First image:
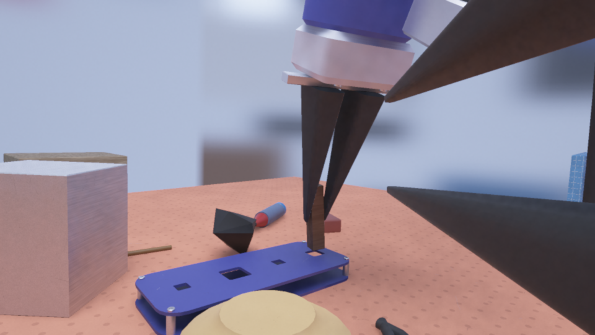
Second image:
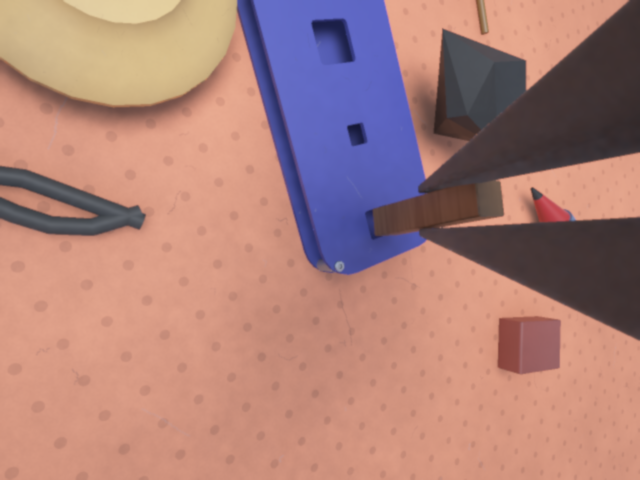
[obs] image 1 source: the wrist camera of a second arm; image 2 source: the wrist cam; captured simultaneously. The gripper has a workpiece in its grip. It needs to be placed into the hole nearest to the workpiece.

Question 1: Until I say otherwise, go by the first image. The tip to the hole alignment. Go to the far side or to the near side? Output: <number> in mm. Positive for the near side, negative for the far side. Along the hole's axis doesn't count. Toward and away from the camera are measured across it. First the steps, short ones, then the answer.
The first image: tip at (315, 247), hole at (314, 252)
The second image: tip at (384, 222), hole at (379, 222)
Let g be the gap along the axis, d the offset away from the first image's camera, and s the offset to the right in the first image
s ≈ 0.8 mm
In the first image it looks 4.1 mm out along the axis: 0.95 g + 0.32 d = 4.1
In the second image it looks 0.2 mm across the axis (down is positive): 0.51 d + 0.86 s = 0.2
Solving: g = 4.6 mm, d = -1.0 mm
So: -1.0
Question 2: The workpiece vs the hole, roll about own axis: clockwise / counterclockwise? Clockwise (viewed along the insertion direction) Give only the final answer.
clockwise
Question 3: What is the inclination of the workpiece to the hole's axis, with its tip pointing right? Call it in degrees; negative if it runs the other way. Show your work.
Tip at (315, 247)
30 mm back along its center line: (314, 212)
If it were straight, that would be at (317, 211)
The difference has a component of 2.6 px left
At about 1.25 px/mm, that's 2.6 / 1.25 = 2.1 mm
Its tail end leans asin(2.1 / 30) = 4° that way, so its tip points right
So: 4
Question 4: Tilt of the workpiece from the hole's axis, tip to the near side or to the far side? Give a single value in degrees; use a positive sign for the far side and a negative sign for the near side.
4
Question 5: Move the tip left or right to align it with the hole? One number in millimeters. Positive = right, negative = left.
-0.8
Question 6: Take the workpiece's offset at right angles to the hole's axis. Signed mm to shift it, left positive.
0.8 mm
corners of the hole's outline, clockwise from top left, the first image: (304, 252), (315, 249), (325, 253), (314, 256)
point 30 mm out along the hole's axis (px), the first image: (316, 216)
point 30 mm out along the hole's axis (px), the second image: (432, 218)
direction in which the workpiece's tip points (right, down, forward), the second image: [-0.47, 0.11, 0.88]
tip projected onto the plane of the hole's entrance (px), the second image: (377, 222)
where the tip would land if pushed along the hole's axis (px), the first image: (315, 253)
